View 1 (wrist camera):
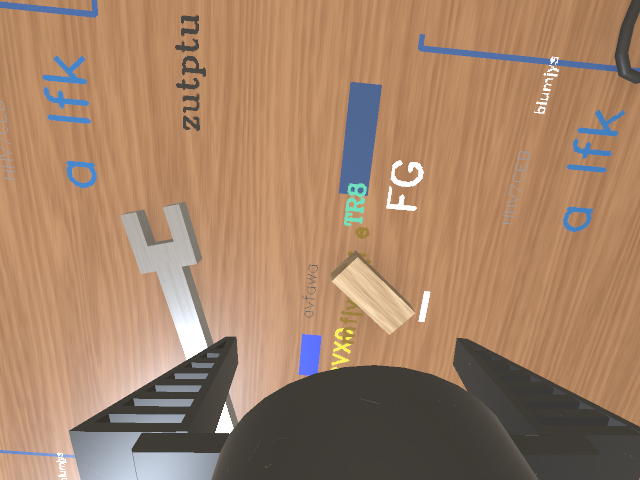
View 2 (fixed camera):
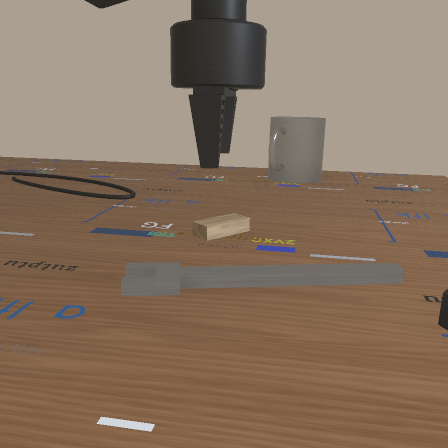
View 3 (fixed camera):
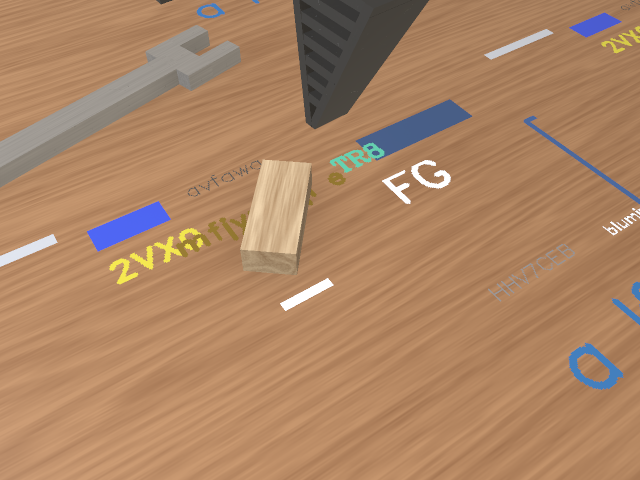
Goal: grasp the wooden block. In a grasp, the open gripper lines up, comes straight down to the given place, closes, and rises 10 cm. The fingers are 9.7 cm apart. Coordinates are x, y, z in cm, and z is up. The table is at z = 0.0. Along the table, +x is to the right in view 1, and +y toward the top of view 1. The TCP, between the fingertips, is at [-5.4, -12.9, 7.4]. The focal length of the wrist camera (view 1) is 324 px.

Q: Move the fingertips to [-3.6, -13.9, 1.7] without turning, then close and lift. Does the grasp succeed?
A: No

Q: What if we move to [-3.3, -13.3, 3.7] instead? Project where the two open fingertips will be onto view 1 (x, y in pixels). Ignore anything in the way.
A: [290, 317] and [463, 318]

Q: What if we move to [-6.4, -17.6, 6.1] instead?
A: [229, 413] and [415, 414]

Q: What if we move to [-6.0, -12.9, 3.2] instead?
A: [243, 305] and [413, 307]

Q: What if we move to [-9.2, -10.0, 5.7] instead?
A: [161, 275] and [366, 277]
